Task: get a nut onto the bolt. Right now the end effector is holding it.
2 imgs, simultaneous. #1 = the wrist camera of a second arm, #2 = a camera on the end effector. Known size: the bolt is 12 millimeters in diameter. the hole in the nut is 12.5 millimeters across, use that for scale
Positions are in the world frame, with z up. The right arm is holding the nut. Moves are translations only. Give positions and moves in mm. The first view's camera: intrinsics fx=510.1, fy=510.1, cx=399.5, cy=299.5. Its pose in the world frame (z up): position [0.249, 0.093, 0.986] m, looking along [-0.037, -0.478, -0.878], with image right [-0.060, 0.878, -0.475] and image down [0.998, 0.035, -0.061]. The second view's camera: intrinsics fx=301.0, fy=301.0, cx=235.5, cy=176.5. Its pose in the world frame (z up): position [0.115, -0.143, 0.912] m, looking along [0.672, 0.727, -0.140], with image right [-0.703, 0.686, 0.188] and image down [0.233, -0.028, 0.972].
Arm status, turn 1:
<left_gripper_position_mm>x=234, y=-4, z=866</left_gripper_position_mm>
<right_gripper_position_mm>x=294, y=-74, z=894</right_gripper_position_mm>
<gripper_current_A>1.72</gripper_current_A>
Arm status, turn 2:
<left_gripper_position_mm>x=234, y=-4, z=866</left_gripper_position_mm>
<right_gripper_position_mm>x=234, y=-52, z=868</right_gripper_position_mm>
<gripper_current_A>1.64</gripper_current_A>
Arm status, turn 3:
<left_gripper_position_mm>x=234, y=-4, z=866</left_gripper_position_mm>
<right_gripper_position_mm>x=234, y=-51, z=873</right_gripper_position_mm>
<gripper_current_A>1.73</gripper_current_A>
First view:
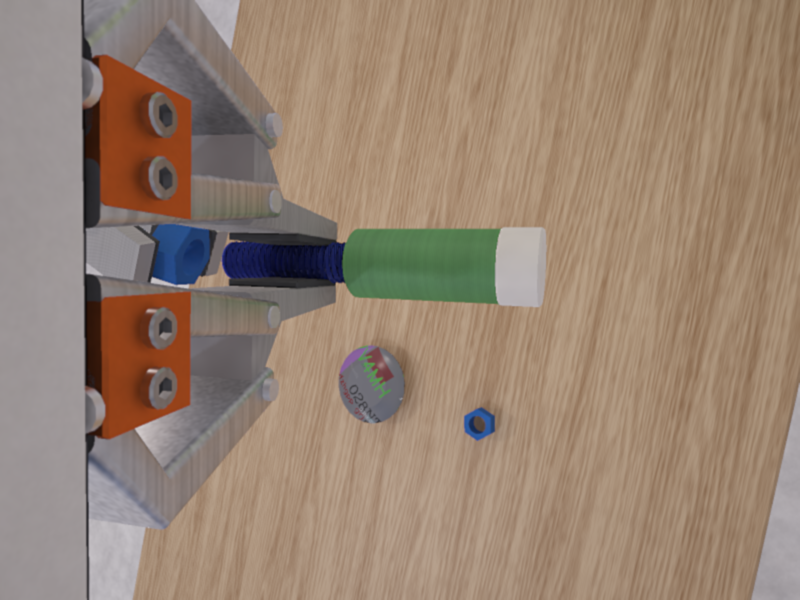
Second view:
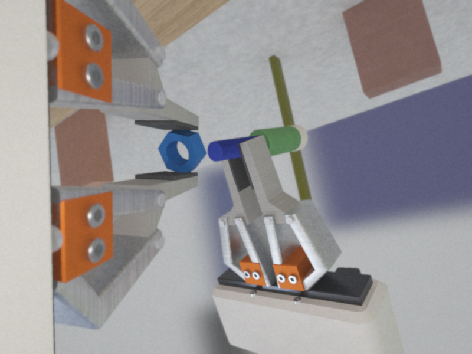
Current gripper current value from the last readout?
1.73 A
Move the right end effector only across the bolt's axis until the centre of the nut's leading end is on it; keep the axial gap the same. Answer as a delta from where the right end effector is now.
x=1, y=1, z=4
